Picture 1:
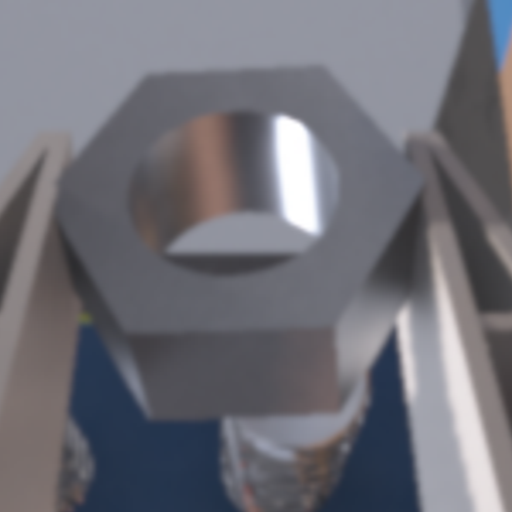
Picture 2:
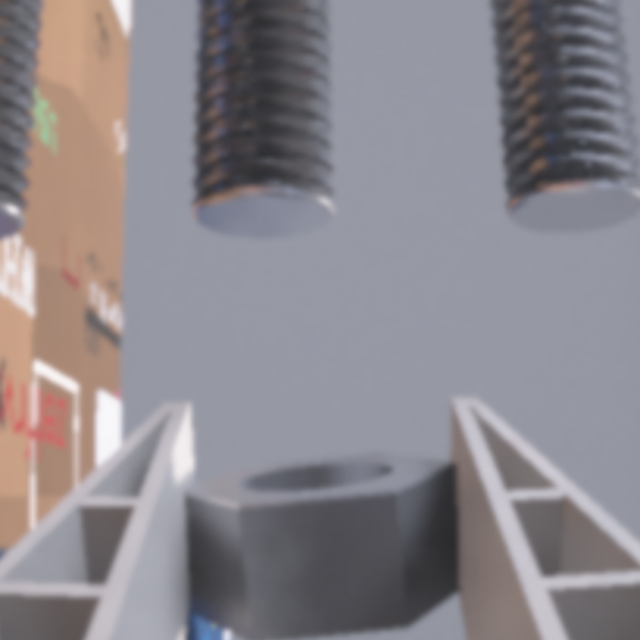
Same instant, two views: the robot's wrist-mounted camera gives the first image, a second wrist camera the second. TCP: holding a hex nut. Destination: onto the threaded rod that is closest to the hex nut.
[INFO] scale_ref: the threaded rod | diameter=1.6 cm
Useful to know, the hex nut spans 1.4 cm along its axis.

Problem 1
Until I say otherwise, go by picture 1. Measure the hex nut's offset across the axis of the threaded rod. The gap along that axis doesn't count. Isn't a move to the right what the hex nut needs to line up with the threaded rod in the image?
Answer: Yes
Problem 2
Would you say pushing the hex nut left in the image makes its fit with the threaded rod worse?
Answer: Yes
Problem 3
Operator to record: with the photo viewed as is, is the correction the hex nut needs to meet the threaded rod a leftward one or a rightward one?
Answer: Rightward
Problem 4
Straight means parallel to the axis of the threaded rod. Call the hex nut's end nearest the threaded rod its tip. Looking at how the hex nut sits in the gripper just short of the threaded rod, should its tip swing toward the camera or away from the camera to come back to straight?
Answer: Its tip should swing 14° away from the camera.
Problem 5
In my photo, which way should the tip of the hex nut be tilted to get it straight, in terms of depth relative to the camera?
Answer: Away from the camera
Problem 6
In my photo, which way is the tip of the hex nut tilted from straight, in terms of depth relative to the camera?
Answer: Toward the camera
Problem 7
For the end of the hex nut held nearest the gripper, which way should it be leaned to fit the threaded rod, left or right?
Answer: right
